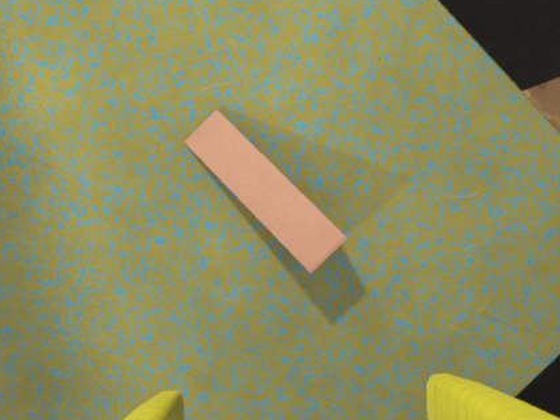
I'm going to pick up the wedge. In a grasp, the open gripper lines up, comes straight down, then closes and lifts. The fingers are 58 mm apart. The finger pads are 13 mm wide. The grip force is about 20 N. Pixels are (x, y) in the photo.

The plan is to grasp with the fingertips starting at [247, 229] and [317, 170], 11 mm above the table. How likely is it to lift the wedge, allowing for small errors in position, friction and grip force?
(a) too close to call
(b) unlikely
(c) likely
c
